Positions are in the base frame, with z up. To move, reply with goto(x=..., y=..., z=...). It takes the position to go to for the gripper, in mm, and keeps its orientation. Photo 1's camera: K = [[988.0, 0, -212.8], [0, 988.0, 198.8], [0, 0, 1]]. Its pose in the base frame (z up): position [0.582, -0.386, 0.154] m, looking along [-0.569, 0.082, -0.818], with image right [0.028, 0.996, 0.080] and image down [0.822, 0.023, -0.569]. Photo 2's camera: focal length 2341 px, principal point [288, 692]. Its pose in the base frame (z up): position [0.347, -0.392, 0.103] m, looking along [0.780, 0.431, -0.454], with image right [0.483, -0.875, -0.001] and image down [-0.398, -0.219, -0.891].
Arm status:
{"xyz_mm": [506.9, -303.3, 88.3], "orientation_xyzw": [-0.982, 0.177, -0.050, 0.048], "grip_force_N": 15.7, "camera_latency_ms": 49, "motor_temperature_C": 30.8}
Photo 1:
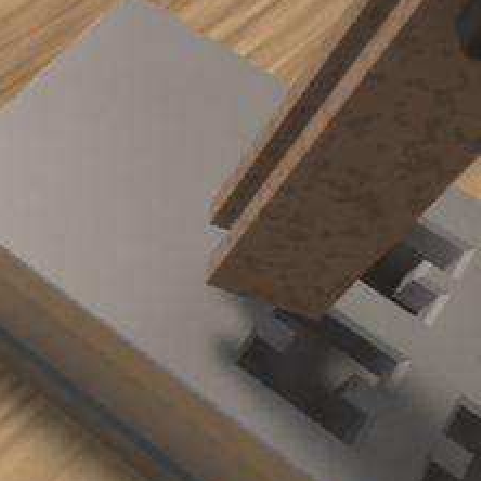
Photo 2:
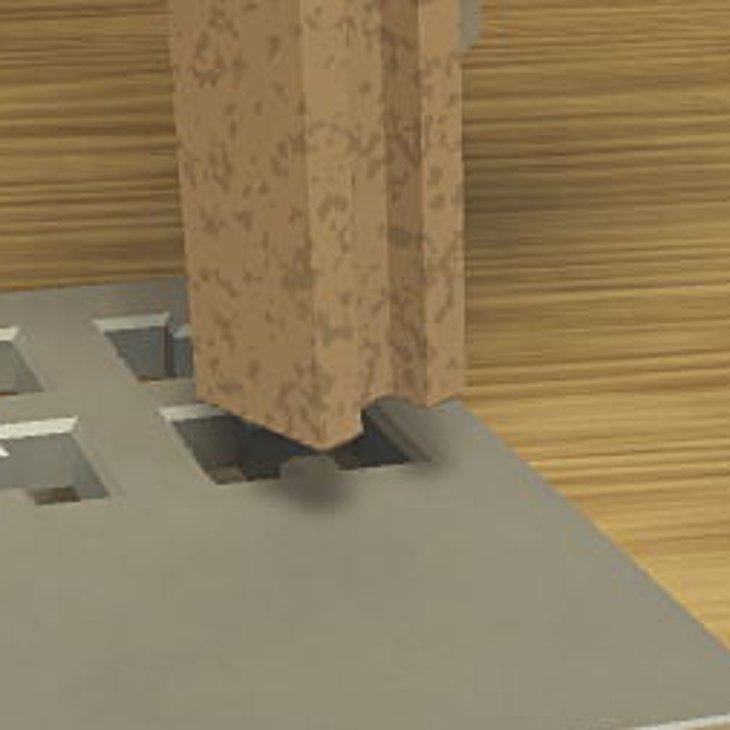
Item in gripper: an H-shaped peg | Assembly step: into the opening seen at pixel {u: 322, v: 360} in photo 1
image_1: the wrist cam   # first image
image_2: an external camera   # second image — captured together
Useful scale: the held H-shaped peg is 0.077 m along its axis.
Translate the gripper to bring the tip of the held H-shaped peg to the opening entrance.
goto(x=518.4, y=-293.2, z=79.8)
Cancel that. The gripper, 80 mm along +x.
goto(x=586.9, y=-303.3, z=88.3)
